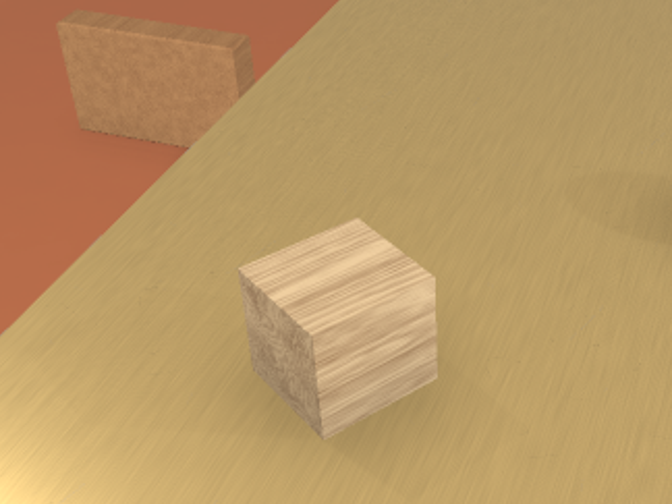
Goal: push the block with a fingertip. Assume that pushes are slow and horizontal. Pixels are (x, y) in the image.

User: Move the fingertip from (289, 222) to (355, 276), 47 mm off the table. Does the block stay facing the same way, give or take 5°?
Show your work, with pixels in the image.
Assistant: In the image, it goes mostly right.
The center of mass is at (340, 325). Projected to the push's height, it's at (337, 288).
The push's line passes above the center of mass.
Pushing right, above the center of mass, turns it clockwise.
Answer: No.
